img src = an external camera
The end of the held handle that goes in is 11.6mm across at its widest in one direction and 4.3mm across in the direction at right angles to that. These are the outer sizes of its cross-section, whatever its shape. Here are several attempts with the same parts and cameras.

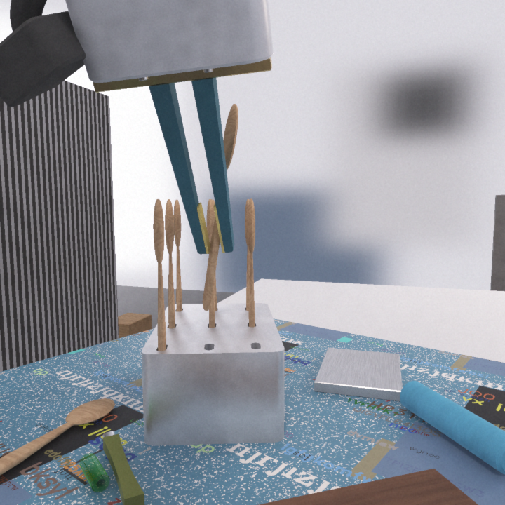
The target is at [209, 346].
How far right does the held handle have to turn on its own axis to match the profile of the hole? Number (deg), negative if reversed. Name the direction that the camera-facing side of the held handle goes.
-13
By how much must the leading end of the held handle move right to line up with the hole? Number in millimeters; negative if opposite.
1.9
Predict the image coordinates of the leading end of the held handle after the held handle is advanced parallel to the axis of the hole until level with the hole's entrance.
[206, 346]

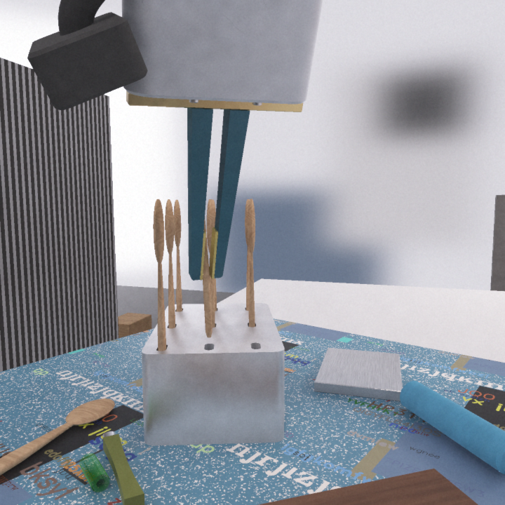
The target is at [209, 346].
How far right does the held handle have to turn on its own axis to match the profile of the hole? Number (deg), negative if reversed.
-1
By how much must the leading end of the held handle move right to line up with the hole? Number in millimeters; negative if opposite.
-0.2
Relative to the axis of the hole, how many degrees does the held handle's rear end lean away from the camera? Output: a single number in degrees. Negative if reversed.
1
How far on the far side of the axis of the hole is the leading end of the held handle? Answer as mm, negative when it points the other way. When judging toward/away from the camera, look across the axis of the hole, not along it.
-5.1
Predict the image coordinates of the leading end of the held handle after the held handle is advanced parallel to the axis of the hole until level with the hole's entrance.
[209, 349]

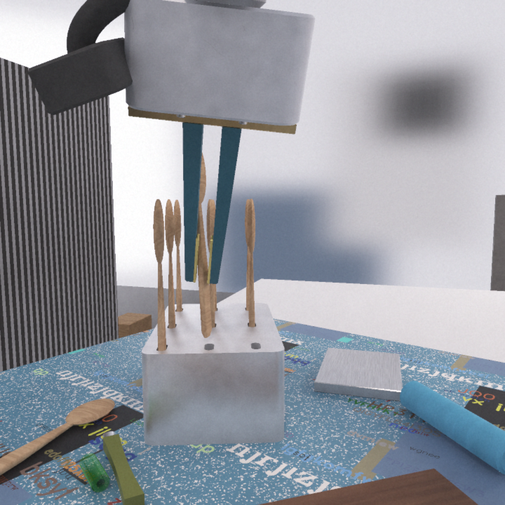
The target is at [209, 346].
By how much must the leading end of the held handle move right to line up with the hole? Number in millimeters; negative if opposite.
1.3
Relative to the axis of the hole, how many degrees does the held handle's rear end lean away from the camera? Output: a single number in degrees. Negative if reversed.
1
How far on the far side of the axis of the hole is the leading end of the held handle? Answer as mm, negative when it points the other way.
13.7
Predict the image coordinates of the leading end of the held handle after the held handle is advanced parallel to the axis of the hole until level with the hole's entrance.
[207, 340]

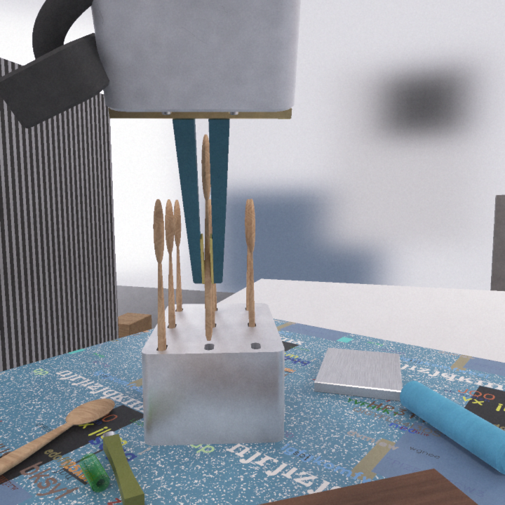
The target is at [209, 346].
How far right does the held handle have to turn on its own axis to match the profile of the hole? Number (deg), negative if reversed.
0
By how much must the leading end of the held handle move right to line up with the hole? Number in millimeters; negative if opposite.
0.0
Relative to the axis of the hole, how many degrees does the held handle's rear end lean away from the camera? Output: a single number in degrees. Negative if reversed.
0
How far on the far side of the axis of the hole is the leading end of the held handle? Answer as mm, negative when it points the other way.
0.0
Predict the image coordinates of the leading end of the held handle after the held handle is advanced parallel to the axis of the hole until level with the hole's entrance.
[209, 346]

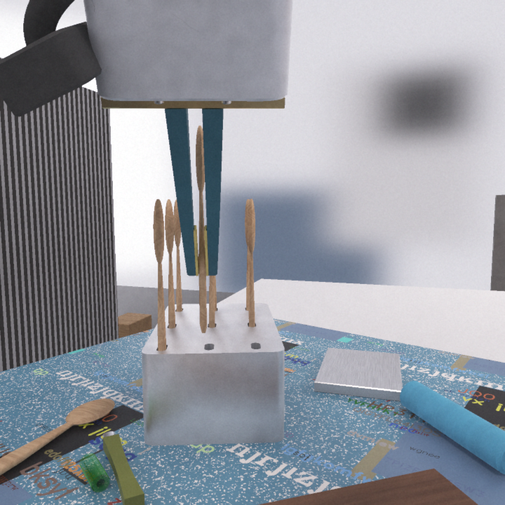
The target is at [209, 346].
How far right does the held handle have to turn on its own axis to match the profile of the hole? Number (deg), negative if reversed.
-7
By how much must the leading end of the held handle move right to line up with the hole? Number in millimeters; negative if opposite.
3.6
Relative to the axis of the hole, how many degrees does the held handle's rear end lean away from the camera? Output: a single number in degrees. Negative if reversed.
0
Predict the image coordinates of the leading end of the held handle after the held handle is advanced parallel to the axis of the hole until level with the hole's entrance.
[203, 346]

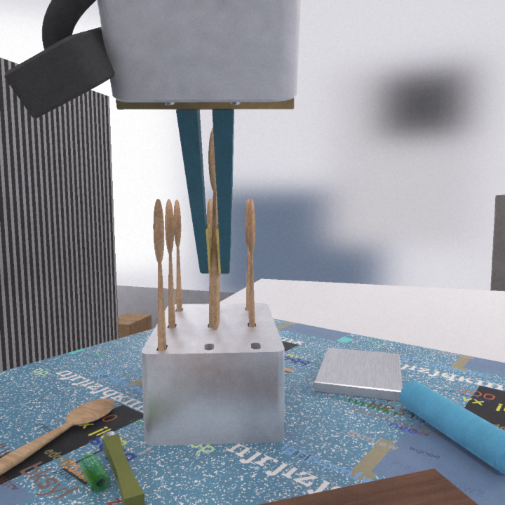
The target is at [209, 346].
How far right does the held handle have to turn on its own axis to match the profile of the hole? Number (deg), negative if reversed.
11
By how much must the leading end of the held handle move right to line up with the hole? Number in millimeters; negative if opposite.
-4.4
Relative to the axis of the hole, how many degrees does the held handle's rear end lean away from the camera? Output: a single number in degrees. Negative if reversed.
0
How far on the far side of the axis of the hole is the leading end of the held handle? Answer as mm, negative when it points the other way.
4.4
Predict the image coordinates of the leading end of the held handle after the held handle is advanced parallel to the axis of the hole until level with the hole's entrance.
[215, 344]

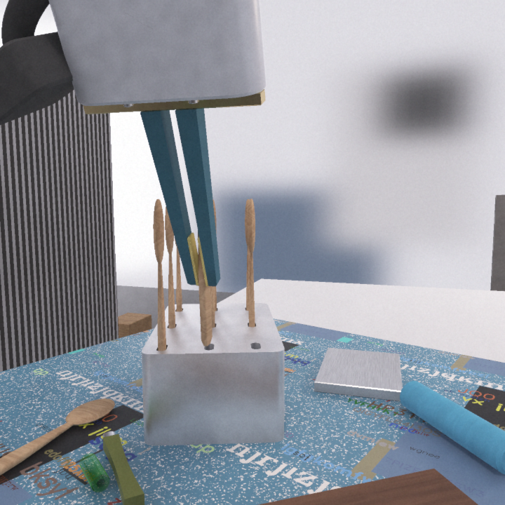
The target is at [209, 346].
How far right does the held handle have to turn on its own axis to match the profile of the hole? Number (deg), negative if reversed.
19
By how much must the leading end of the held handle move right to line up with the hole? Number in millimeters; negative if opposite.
1.3
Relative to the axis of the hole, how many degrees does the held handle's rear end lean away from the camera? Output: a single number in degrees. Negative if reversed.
0
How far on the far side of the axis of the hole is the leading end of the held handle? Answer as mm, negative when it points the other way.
-15.8
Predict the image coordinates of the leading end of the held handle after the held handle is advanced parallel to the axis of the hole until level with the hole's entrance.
[207, 354]
